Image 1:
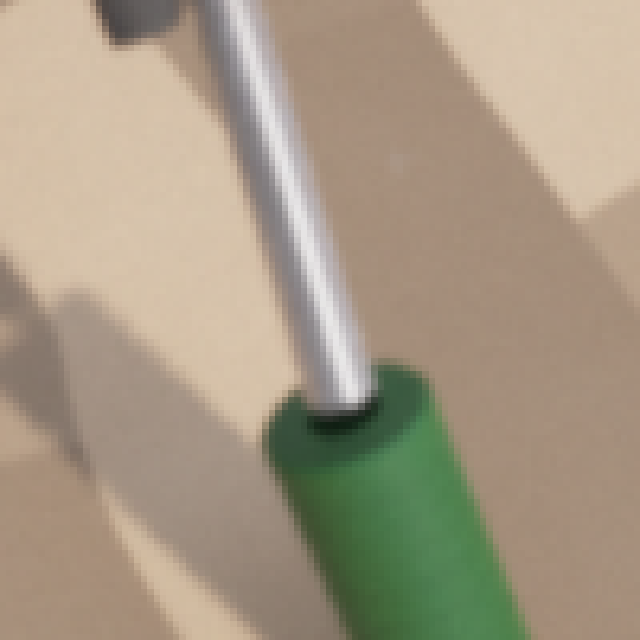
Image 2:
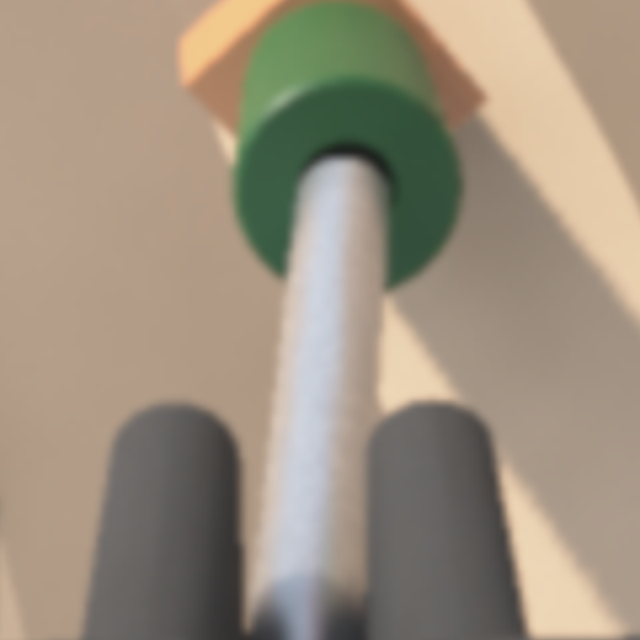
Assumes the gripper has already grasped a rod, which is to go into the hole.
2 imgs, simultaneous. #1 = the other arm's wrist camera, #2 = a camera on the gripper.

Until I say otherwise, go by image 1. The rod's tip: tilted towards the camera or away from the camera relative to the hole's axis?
Towards
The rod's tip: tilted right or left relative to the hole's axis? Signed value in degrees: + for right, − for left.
-6
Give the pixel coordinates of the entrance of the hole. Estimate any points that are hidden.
(343, 412)
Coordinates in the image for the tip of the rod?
(342, 403)
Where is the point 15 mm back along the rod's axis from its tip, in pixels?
(282, 202)
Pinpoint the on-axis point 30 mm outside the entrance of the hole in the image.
(192, 57)
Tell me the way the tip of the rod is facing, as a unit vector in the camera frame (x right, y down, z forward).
[0.30, 0.95, 0.08]
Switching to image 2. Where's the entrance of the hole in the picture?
(347, 190)
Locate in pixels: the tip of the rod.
(344, 190)
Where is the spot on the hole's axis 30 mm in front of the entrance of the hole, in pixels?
(366, 364)
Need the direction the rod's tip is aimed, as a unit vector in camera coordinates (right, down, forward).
[0.06, -0.68, 0.73]
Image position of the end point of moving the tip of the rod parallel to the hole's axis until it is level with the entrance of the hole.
(344, 187)
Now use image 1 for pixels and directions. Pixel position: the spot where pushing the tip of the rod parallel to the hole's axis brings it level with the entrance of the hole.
(346, 412)
